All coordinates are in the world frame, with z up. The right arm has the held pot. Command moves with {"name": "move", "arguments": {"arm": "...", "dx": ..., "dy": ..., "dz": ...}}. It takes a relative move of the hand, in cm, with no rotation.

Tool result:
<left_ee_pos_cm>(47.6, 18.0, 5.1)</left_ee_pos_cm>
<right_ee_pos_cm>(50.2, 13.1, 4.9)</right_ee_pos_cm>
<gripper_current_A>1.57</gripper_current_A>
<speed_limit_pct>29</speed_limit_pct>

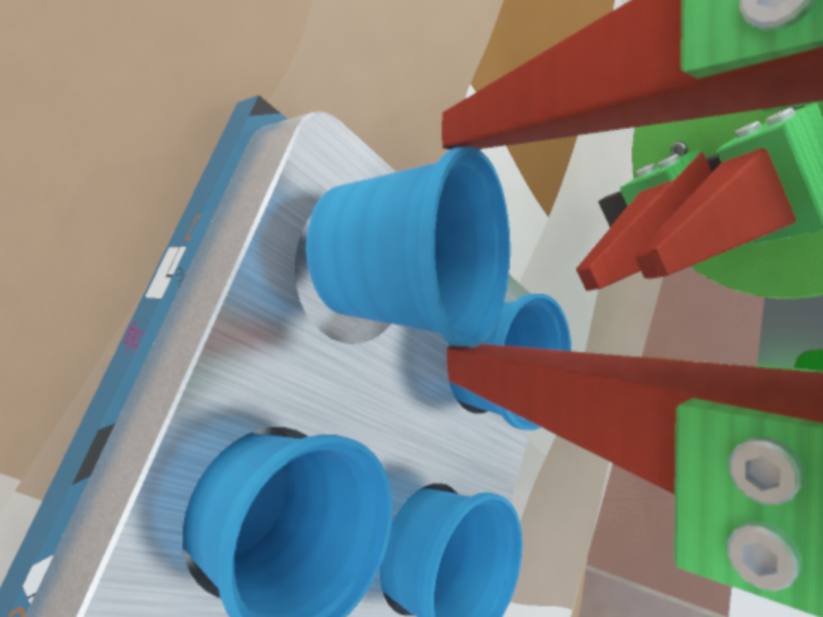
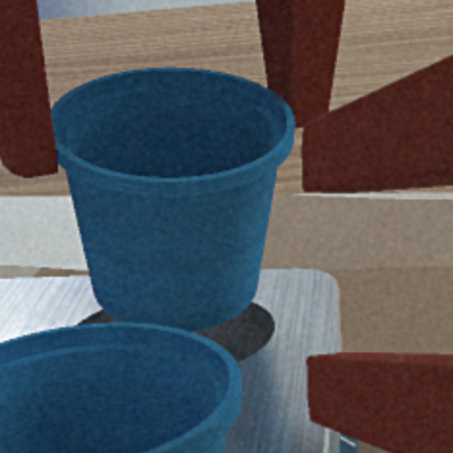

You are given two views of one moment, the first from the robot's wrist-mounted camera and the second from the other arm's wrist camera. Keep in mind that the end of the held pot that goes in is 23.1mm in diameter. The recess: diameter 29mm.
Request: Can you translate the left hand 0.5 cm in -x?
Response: {"name": "move", "arguments": {"arm": "left", "dx": -0.5, "dy": 0.0, "dz": 0.0}}
